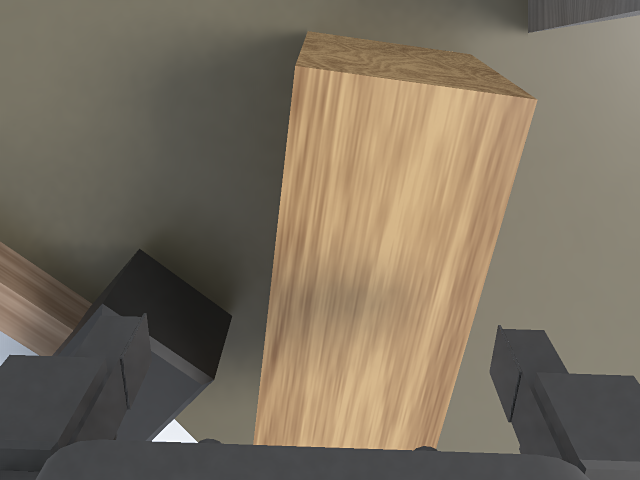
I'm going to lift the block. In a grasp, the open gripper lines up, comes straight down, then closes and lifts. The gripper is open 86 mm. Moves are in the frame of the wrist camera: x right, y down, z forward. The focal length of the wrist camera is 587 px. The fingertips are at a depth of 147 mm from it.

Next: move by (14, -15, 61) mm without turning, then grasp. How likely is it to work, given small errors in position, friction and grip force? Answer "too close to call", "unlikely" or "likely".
likely

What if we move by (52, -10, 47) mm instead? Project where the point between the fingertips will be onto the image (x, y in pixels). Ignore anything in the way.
(479, 287)

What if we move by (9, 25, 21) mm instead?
(351, 417)

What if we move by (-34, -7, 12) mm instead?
(194, 307)

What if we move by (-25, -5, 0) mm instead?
(222, 321)

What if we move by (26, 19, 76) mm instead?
(389, 358)

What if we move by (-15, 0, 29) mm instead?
(272, 326)

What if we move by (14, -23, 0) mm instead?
(378, 252)
